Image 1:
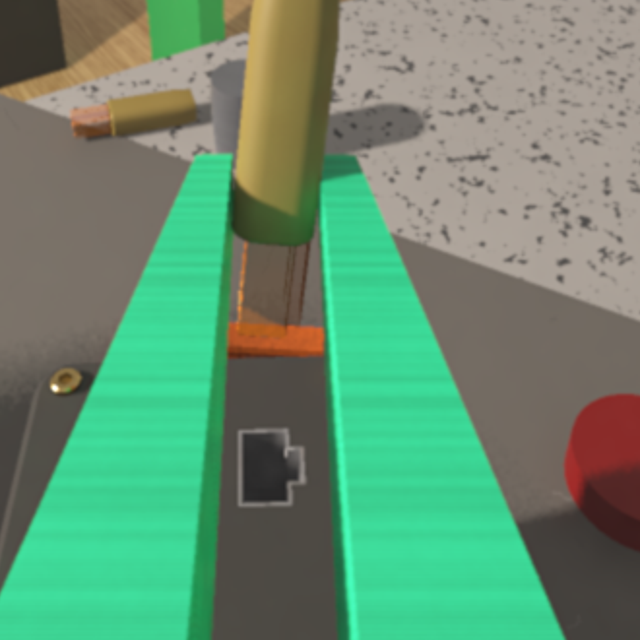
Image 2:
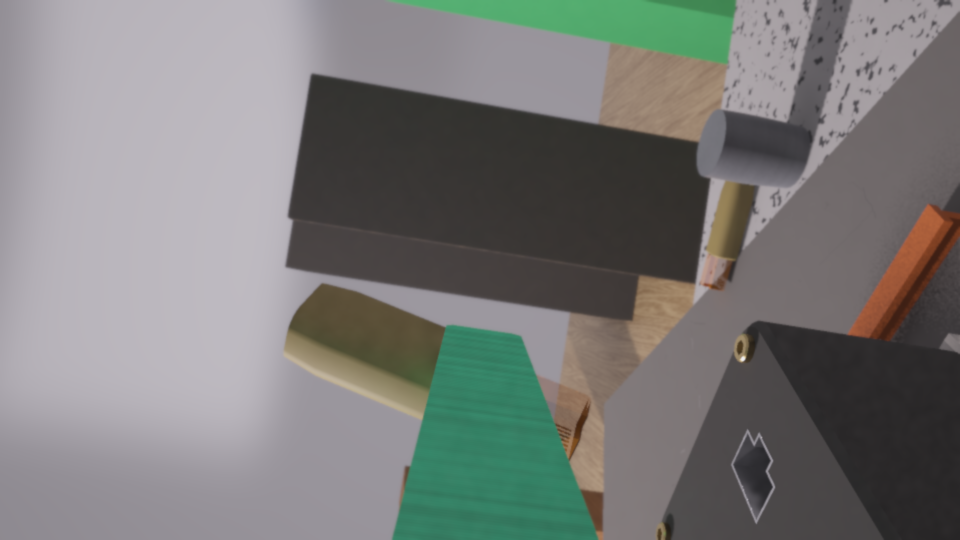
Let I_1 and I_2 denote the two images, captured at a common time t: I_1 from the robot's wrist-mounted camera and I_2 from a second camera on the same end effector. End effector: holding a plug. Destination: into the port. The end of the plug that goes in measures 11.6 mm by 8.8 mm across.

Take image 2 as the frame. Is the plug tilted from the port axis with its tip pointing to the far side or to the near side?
near side
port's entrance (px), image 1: [264, 466]
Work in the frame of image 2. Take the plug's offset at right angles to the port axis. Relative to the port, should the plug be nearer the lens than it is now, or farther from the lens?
Nearer
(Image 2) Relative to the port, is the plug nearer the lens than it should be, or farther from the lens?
Farther
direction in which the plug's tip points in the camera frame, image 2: [0.93, 0.37, -0.08]
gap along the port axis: 28.3 mm
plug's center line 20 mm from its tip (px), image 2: [465, 385]
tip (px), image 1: [261, 314]
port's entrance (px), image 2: [752, 475]
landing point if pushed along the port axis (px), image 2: [743, 454]
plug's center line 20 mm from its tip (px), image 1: [275, 187]
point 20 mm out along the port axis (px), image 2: [632, 458]
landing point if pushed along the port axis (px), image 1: [263, 440]
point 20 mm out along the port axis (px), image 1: [263, 379]
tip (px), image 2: [578, 431]
